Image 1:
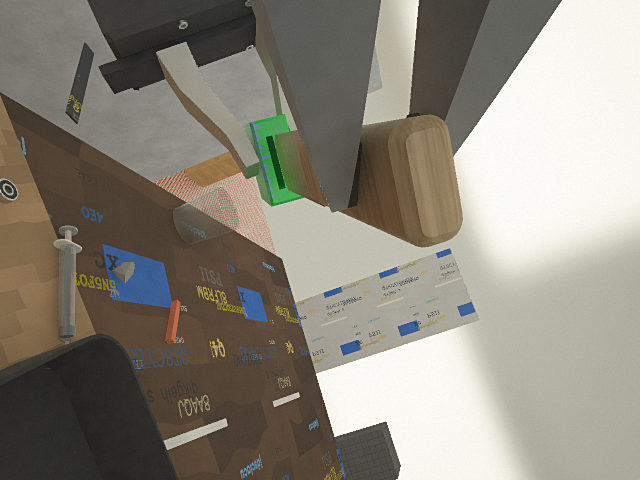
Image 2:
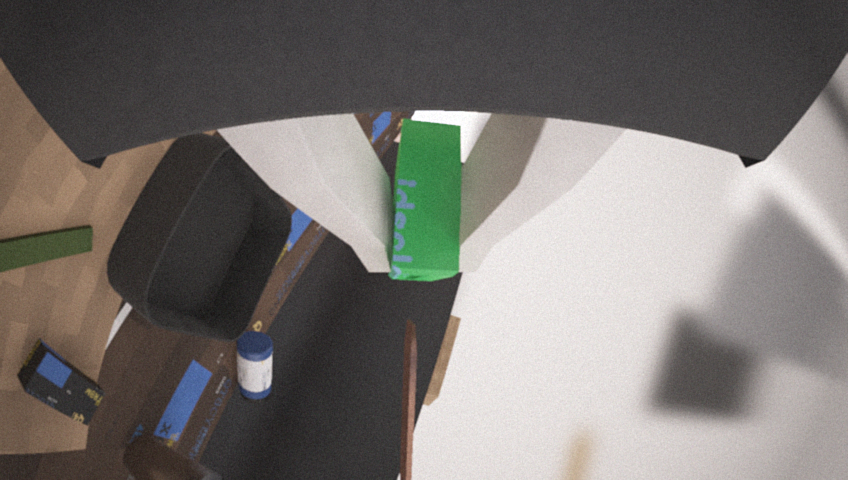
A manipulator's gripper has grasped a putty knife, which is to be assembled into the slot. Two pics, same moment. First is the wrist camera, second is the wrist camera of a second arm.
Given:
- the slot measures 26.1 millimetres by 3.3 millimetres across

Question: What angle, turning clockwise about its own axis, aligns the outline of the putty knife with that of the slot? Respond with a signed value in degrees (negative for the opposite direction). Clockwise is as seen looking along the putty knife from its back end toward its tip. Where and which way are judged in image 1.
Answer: 0
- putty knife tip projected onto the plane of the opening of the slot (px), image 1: (275, 161)
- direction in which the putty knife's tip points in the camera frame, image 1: [-0.24, -0.18, 0.95]
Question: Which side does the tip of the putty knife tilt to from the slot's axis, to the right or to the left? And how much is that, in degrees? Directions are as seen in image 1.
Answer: 0°
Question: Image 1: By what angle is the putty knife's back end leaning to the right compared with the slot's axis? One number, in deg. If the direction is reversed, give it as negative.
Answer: 0
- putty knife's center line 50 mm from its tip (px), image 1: (302, 165)
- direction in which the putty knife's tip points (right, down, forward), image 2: [0.04, -0.99, 0.16]
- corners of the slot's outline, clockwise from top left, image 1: (265, 136), (272, 135), (285, 187), (279, 189)
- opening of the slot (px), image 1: (275, 162)
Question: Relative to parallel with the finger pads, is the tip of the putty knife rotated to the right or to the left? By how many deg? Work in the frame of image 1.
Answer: 0°
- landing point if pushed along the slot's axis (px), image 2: (413, 277)
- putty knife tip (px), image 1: (280, 162)
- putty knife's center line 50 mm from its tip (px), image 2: (405, 457)
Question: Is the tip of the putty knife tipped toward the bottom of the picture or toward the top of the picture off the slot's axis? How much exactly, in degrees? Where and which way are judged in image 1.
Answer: 0°
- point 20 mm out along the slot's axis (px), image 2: (409, 337)
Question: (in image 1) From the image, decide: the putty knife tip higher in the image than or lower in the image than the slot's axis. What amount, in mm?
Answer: higher, 0.6 mm
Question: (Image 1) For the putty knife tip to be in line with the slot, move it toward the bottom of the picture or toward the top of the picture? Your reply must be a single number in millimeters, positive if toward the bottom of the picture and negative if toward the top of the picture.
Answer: 0.6
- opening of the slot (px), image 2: (412, 277)
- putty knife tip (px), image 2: (410, 321)
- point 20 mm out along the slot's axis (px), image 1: (282, 163)
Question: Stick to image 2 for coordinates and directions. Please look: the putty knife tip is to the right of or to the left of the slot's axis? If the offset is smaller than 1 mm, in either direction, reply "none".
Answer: none
